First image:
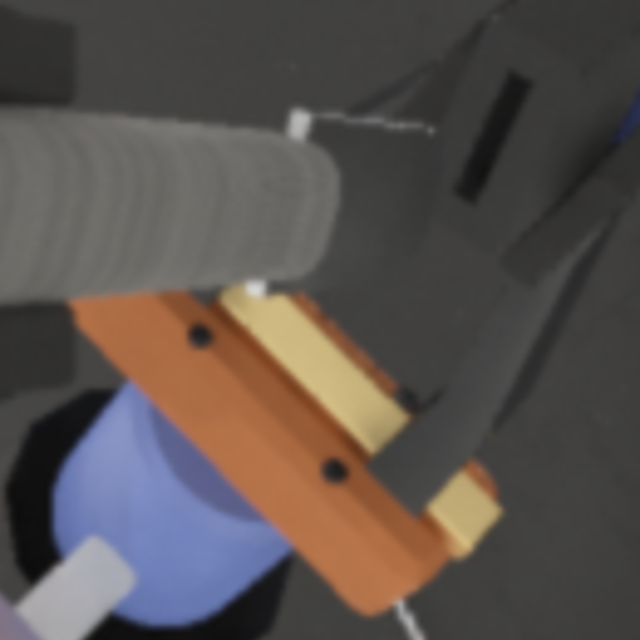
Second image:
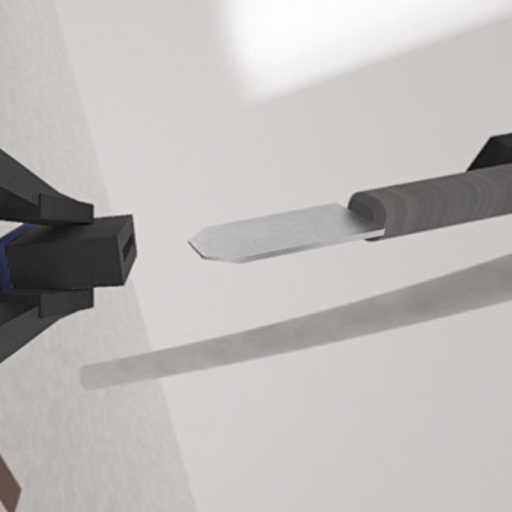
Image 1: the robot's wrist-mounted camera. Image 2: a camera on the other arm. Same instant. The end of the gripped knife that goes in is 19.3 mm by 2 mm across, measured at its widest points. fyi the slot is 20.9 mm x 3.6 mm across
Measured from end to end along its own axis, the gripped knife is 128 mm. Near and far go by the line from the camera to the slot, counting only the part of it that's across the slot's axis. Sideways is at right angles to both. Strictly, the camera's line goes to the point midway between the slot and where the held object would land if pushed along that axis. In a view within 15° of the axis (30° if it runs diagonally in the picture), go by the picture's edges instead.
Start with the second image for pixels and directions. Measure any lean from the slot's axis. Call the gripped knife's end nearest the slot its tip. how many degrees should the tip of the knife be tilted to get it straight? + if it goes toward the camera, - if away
-25°
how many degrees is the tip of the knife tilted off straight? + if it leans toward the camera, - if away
+25°
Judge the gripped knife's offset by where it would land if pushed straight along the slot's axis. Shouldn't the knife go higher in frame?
Yes
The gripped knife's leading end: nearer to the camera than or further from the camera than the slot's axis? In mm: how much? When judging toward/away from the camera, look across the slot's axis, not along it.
0 mm
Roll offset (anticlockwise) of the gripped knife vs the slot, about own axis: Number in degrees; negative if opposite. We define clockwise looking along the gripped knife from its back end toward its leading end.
16
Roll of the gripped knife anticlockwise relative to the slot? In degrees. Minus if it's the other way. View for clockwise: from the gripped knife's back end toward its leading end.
16
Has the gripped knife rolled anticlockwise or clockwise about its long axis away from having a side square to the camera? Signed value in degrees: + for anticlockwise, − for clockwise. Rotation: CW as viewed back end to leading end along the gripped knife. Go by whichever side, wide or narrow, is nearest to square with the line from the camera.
33
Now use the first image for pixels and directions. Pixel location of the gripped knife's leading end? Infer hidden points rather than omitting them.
(430, 205)
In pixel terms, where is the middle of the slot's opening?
(490, 139)
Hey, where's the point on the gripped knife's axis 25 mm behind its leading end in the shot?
(365, 204)
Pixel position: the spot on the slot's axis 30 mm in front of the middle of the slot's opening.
(374, 221)
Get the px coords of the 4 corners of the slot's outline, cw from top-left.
(508, 69), (532, 83), (473, 206), (452, 193)
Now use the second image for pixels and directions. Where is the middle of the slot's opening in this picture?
(128, 246)
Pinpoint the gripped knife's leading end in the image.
(195, 249)
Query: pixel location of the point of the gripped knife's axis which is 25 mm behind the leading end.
(276, 233)
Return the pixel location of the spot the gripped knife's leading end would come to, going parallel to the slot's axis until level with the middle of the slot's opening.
(128, 254)
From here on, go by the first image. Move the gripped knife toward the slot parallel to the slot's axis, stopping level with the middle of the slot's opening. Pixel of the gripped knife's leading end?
(501, 154)
